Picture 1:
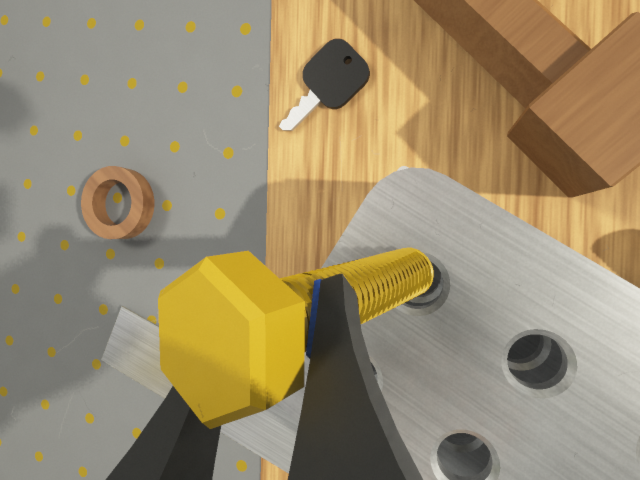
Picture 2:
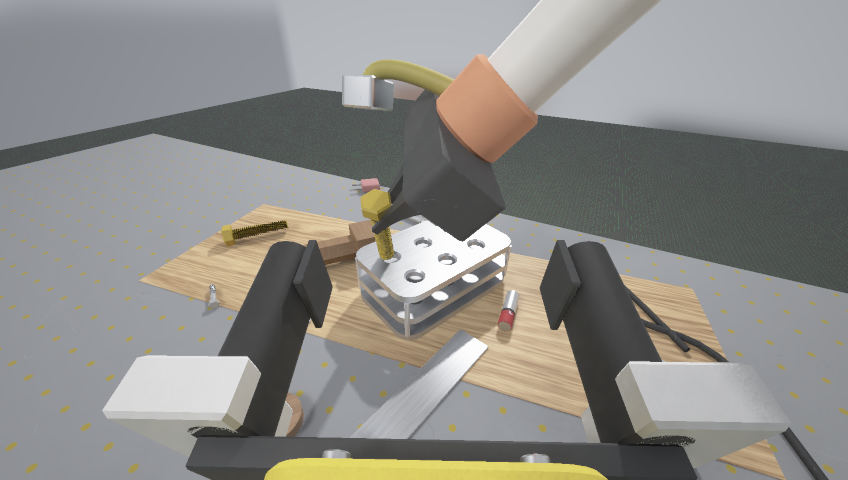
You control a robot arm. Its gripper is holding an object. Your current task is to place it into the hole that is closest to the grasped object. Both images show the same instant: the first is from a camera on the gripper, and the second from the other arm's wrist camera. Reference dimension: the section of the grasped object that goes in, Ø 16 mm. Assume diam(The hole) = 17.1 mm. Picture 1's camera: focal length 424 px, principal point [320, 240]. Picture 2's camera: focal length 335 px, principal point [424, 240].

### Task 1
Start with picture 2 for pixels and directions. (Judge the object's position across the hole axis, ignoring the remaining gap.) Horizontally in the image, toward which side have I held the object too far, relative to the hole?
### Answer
The left.
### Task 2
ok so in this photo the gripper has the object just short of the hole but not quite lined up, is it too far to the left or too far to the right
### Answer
too far to the left
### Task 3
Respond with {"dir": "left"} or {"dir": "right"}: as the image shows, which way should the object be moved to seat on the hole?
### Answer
{"dir": "right"}
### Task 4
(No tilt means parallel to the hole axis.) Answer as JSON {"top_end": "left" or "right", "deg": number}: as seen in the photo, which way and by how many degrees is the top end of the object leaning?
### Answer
{"top_end": "left", "deg": 4}
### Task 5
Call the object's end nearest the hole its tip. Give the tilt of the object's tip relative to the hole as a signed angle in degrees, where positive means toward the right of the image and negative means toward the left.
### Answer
+4°
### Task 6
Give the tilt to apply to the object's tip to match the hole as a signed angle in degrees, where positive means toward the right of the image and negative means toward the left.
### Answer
-4°
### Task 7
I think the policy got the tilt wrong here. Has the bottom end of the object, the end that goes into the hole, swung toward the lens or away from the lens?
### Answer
away
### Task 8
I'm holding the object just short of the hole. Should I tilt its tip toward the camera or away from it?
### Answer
Toward the camera.
